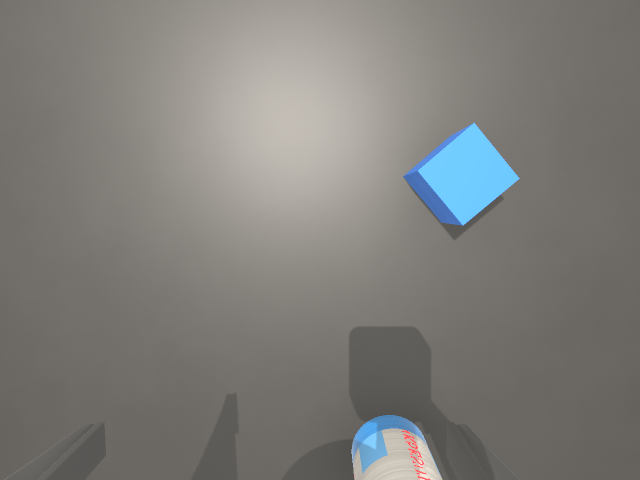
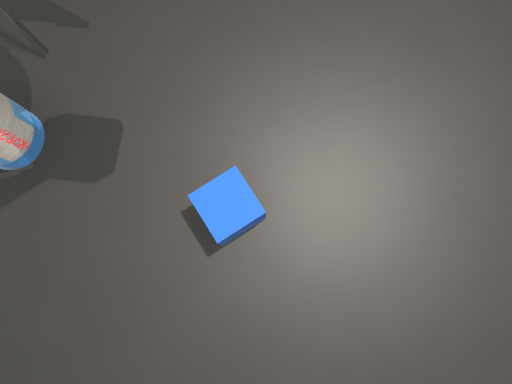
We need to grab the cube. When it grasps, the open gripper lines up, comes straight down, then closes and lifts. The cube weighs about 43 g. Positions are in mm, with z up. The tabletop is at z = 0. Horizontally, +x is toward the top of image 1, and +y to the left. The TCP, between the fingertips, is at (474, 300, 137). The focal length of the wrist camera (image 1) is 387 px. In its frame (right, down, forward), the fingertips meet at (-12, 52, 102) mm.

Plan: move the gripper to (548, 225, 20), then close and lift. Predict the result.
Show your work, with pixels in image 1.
Open fingertips: (355, 184) and (520, 183)
Their height above the table: 20 mm
Way in: clear.
The fingers overlap it by 16 mm from their tips.
Width at the pads: 48 mm
Once gripped, the pads press on it about 15° from head-on.
Weight: about 43 g
Center of mass: (456, 177), 4 mm horizontally from the middle of where it's gripped
The pads can hold that.
Answer: It's held firmly, and lifts cleanly.

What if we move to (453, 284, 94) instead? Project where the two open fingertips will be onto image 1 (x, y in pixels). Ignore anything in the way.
(213, 422) and (450, 423)

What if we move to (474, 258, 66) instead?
(288, 344) and (489, 344)

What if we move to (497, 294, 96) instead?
(181, 312) and (427, 311)

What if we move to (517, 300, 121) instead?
(129, 267) and (433, 267)

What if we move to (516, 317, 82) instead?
(134, 255) and (360, 255)
